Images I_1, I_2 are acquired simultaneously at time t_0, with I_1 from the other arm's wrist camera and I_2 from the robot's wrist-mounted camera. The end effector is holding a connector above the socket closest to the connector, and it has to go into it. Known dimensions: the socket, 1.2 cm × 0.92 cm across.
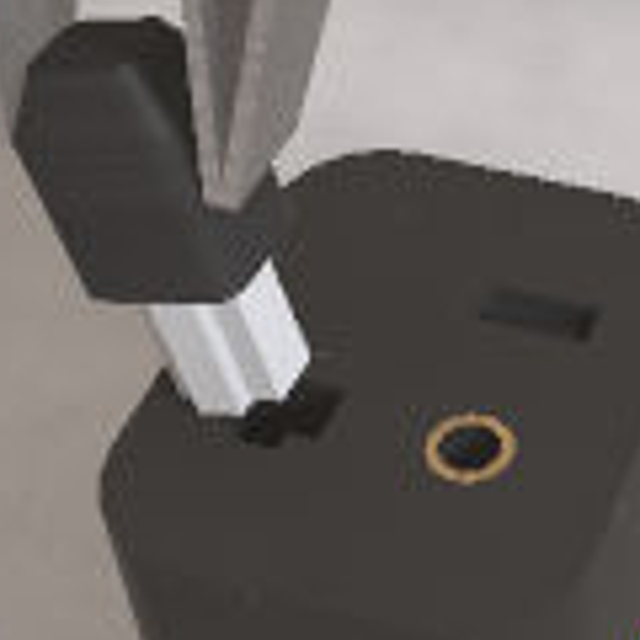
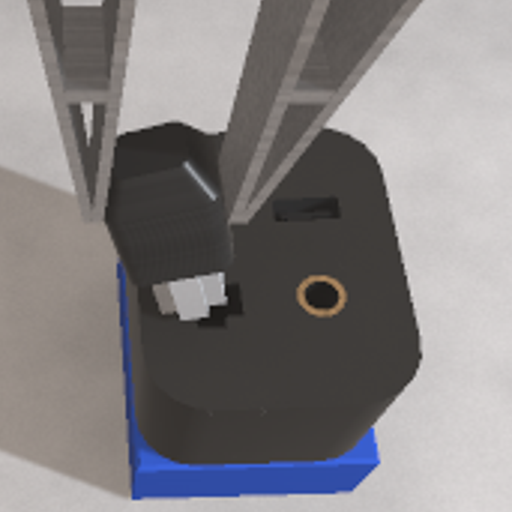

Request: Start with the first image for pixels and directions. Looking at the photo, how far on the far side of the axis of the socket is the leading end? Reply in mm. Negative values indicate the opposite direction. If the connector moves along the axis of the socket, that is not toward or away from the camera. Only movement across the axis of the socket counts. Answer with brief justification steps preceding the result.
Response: The first image: leading end at (247, 379), socket at (276, 402)
The second image: leading end at (192, 294), socket at (209, 300)
Let g be the gap along the axis, d the offset away from the first image's camera, and s the offset to the right in the first image
s ≈ -2.3 mm
In the first image it looks 2.8 mm out along the axis: 0.69 g + 0.73 d + 0.01 s = 2.8
In the second image it looks -3.2 mm across the axis (right is positive): -0.78 d + 0.63 s = -3.2
Solving: g = 1.7 mm, d = 2.2 mm
So: 2.2
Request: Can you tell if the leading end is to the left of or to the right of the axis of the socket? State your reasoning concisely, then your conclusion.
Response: Leading end at (247, 379), socket at (276, 402)
Gap along the axis ≈ 1.8 mm
Pushed straight in, it lands at (250, 391)
Its miss has a component of 24.1 px left
Scale that way ≈ 10.24 px/mm
Offset = 24.1 / 10.24 = 2.4 mm
So: left
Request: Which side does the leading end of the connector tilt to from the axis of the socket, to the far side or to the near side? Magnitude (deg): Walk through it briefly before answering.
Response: If it were straight, the connector would be seen about 44° from end-on
It's seen about 56° from end-on
Its rear end leans 56 - 44 = 12° to the far side, so its leading end points to the near side
So: near side, 12°
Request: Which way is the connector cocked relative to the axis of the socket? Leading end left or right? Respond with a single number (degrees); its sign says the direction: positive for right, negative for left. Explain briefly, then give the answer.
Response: Leading end at (247, 379)
30 mm back along its center line: (133, 128)
If it were straight, that would be at (198, 150)
The difference has a component of 59.6 px left
At about 11.39 px/mm, that's 59.6 / 11.39 = 5.2 mm
Its rear end leans asin(5.2 / 30) = 10° that way, so its leading end points right
So: 10
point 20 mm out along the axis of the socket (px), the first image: (247, 257)
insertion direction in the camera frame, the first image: [0.00, 0.70, 0.71]
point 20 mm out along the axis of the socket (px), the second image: (224, 240)
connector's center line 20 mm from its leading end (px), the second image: (172, 228)
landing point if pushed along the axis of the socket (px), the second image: (191, 299)
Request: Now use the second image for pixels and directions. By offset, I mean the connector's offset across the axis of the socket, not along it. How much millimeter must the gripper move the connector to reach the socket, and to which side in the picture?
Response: 3.2 mm to the right
